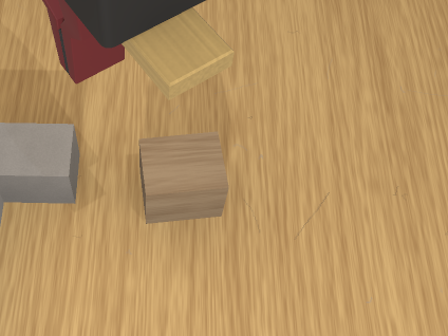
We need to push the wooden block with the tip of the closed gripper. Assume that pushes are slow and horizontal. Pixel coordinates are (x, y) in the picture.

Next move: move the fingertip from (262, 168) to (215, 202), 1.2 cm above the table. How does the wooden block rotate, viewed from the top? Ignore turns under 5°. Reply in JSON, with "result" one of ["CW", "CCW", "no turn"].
{"result": "CW"}
